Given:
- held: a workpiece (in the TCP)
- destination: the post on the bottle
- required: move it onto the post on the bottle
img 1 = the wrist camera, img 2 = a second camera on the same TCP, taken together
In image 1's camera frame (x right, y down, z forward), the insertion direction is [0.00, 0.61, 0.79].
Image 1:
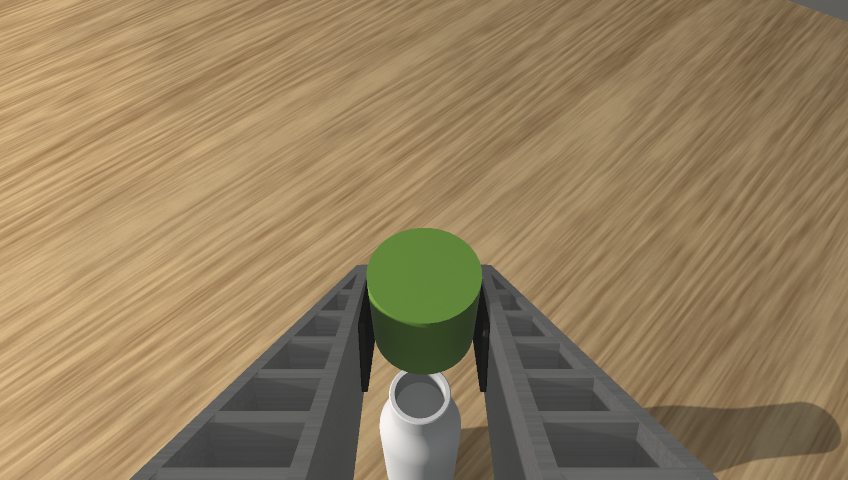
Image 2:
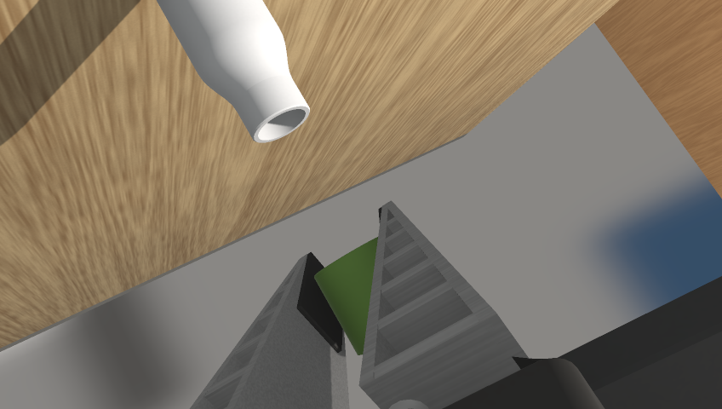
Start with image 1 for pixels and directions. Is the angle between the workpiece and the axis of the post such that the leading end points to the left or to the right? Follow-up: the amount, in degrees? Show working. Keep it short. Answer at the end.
Leading end at (423, 328)
20 mm back along its center line: (424, 278)
If it were straight, that would be at (423, 278)
The difference has a component of 0.3 px to the right
At about 5.12 px/mm, that's 0.3 / 5.12 = 0.1 mm
Its back end leans asin(0.1 / 20) = 0° that way
Final answer: 0°
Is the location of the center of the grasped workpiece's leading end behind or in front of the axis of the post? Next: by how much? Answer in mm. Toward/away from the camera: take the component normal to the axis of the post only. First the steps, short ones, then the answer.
Image 1: leading end at (423, 328), post at (420, 393)
Image 2: leading end at (351, 254), post at (282, 125)
Let g be the gap along the axis, d the offset away from image 1's camera, and s the offset to the right in image 1
s ≈ 1.0 mm
In image 1 it looks 13.9 mm out along the axis: 0.38 g + 0.92 d - 0.01 s = 13.9
In image 2 it looks 36.6 mm out along the axis: 0.93 g + 0.34 d + 0.11 s = 36.6
Solving: g = 39.7 mm, d = -1.3 mm
Final answer: 1.3 mm in front
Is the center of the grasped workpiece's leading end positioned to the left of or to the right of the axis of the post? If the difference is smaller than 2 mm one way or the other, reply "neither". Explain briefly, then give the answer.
Leading end at (423, 328), post at (420, 393)
Gap along the axis ≈ 39.6 mm
Pushed straight on, it lands at (423, 397)
Its miss has a component of 3.5 px to the right
Scale that way ≈ 3.57 px/mm
Offset = 3.5 / 3.57 = 1.0 mm
Final answer: neither
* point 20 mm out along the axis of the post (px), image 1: (419, 361)
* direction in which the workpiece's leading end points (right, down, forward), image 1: [0.00, 0.61, 0.79]
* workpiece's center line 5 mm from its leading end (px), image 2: (361, 271)
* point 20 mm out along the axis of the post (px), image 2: (318, 187)
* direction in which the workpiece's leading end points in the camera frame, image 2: [-0.50, -0.85, 0.14]
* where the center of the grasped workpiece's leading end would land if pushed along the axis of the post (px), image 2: (277, 126)
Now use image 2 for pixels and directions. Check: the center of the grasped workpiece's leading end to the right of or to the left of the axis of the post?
left
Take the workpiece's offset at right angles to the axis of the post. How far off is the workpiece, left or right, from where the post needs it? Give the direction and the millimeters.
1.4 mm left
